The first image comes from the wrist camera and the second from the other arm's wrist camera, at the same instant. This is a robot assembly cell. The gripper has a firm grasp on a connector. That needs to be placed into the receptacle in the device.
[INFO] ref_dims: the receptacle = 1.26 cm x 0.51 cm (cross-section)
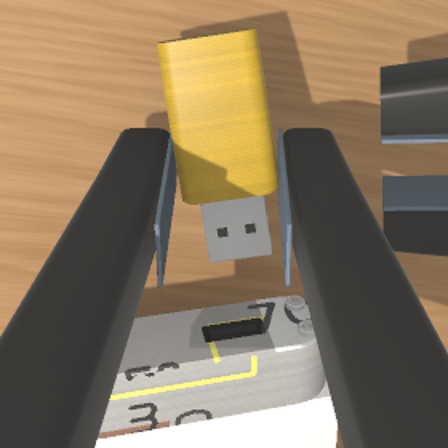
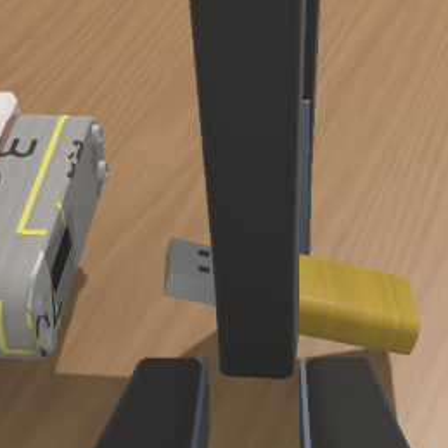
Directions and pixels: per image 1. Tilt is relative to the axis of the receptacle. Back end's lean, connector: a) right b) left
b
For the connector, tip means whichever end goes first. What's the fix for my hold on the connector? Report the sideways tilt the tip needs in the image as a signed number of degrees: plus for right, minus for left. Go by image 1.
-9°
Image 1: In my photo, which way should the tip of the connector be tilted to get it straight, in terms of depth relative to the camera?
Away from the camera
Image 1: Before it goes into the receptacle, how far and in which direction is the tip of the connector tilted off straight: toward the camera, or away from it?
16° toward the camera
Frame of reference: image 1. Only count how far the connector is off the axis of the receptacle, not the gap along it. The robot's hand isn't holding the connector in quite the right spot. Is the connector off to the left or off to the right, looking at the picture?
It's off to the right.
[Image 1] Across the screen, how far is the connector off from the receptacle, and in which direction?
1.5 mm to the right
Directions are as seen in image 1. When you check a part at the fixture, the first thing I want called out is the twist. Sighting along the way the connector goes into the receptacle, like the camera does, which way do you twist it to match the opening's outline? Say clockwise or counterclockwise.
counterclockwise
